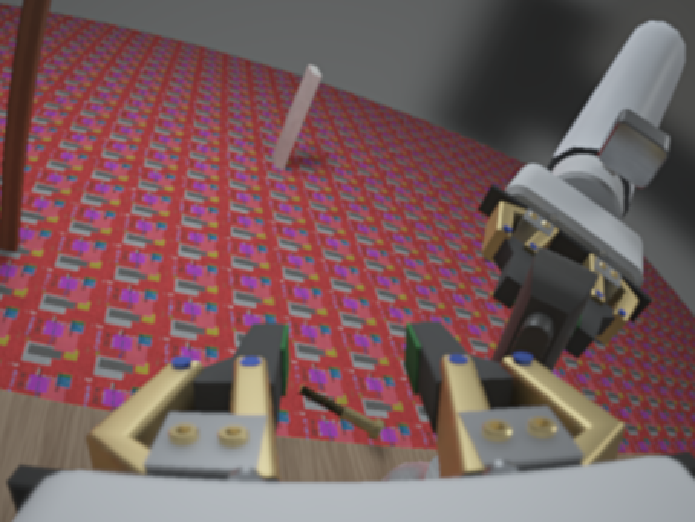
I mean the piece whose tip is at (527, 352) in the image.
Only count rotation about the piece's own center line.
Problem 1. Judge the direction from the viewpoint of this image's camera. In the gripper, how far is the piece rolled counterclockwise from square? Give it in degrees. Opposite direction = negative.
13
